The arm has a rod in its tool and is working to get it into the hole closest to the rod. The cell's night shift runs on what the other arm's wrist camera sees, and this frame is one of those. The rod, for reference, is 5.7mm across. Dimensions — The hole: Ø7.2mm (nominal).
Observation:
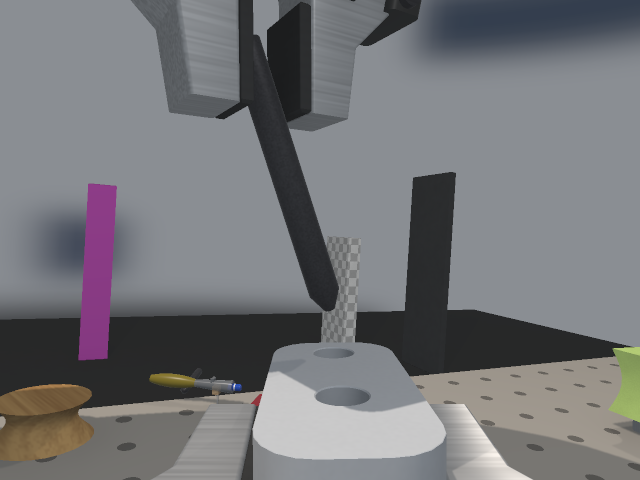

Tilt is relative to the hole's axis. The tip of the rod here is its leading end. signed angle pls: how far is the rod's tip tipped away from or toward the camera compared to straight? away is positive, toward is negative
+4°
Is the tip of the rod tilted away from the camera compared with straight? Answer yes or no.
yes
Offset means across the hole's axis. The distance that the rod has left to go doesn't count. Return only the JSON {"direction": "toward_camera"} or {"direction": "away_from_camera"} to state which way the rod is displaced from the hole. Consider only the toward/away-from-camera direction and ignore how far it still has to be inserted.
{"direction": "away_from_camera"}
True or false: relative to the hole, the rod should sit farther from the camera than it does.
False
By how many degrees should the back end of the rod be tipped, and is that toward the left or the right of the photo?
17°, toward the right.
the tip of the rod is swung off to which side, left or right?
right
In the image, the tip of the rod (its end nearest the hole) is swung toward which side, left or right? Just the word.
right
